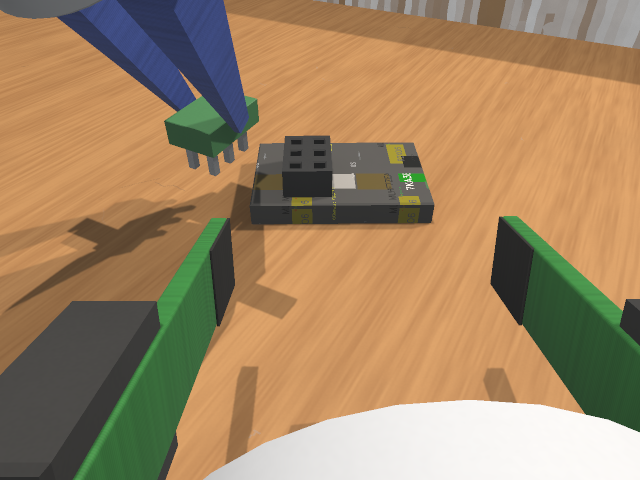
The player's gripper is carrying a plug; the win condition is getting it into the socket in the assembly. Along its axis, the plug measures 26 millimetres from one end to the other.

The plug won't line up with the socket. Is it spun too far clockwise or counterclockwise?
It's spun 28° too far clockwise.
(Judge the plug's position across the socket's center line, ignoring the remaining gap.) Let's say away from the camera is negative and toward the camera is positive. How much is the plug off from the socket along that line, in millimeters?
+2 mm
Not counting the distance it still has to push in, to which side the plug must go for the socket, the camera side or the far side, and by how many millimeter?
To the far side, 2 mm.
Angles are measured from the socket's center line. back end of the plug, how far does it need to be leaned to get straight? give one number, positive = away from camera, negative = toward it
+3°
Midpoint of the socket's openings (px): (307, 152)
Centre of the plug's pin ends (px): (219, 157)
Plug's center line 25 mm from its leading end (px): (212, 111)
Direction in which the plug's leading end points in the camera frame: [-0.01, 0.74, 0.67]
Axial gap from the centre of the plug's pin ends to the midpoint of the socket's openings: 1 mm
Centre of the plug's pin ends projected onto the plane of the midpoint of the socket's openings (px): (219, 159)
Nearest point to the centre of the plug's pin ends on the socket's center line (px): (307, 150)
